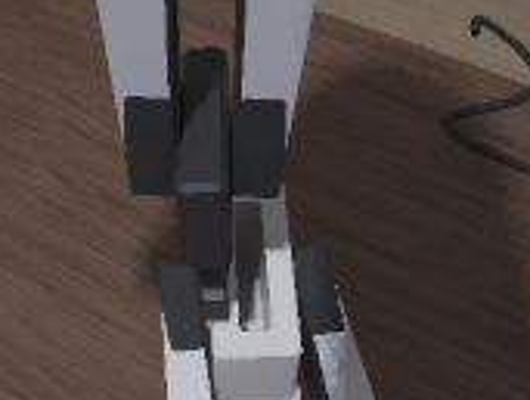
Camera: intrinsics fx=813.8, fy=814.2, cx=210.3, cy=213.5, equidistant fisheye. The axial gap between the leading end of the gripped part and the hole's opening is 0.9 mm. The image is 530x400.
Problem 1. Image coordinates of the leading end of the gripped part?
(217, 263)

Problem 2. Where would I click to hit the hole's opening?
(250, 262)

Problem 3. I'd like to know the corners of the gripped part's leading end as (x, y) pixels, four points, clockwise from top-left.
(206, 211), (229, 211), (229, 321), (203, 321)

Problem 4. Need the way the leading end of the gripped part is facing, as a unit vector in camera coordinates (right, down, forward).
[0.07, 0.65, 0.76]

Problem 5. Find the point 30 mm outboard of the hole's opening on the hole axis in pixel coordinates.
(256, 157)

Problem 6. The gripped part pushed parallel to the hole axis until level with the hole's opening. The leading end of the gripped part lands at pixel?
(217, 266)

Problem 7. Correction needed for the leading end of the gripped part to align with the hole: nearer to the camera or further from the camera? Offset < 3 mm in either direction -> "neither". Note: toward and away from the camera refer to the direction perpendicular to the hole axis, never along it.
neither

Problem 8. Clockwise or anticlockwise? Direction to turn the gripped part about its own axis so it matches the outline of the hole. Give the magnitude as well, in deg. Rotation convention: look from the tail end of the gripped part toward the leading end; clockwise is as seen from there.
3 deg anticlockwise

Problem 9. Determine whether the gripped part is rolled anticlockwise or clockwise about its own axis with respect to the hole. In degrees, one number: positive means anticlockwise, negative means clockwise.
-3

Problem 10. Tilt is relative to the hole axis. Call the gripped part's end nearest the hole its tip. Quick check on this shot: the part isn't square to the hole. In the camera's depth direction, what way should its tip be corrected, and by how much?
Away from the camera, 3°

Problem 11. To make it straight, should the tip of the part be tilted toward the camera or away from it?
The tip should be tilted 3° away from the camera.

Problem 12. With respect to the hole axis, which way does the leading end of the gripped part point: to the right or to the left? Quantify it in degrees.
3 deg right

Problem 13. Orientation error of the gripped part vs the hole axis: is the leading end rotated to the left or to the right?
Right
